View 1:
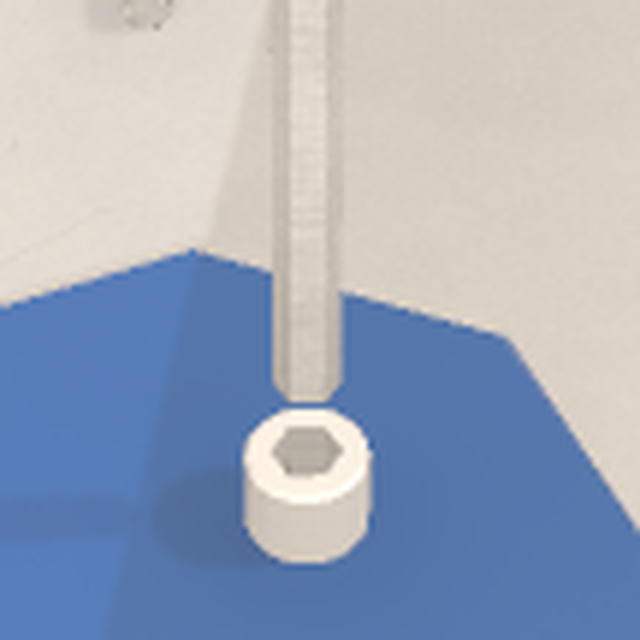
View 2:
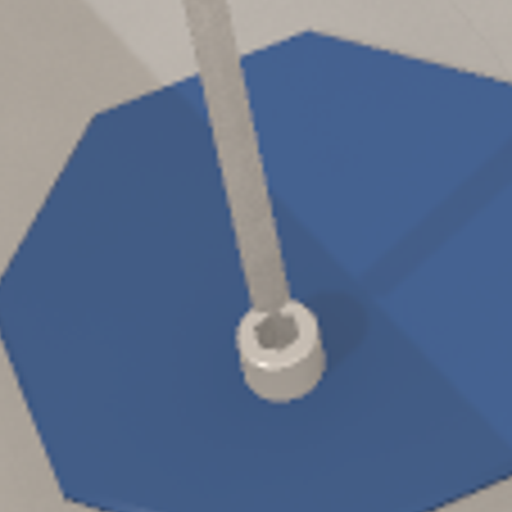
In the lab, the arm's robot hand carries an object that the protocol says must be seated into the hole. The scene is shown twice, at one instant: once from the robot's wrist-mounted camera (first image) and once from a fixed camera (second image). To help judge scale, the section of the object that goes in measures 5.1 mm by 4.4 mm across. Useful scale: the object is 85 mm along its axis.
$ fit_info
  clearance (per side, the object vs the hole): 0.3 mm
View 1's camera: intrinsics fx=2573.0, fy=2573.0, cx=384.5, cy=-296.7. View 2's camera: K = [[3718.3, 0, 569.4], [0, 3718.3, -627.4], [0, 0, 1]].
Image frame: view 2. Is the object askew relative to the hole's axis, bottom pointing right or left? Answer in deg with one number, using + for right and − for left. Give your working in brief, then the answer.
Bottom at (270, 298)
50 mm back along its center line: (211, 30)
If it were straight, that would be at (213, 28)
The difference has a component of 2.5 px left
At about 9.34 px/mm, that's 2.5 / 9.34 = 0.3 mm
Its back end leans asin(0.3 / 50) = 0° that way
Answer: 0
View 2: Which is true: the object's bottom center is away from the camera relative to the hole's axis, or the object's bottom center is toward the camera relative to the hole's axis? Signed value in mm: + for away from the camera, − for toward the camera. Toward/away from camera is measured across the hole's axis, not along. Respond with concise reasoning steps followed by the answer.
View 2: bottom at (270, 298), hole at (276, 331)
View 1: bottom at (307, 385), hole at (306, 451)
Let g be the gap along the axis, d the offset away from view 2's camera, and s the offset to the right in view 2
s ≈ 0.0 mm
In view 2 it looks 3.8 mm out along the axis: 0.57 g + 0.82 d = 3.8
In view 1 it looks 4.8 mm out along the axis: 0.68 g - 0.61 d + 0.41 s = 4.8
Solving: g = 6.9 mm, d = -0.2 mm
Answer: -0.2
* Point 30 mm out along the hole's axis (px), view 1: (304, 152)
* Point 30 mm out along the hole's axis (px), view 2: (244, 177)
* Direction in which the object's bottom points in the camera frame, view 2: [0.07, 0.74, 0.66]
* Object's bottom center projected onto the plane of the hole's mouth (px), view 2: (277, 332)
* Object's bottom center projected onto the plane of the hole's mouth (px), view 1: (307, 449)
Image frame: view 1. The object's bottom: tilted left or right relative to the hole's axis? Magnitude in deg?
0 degrees
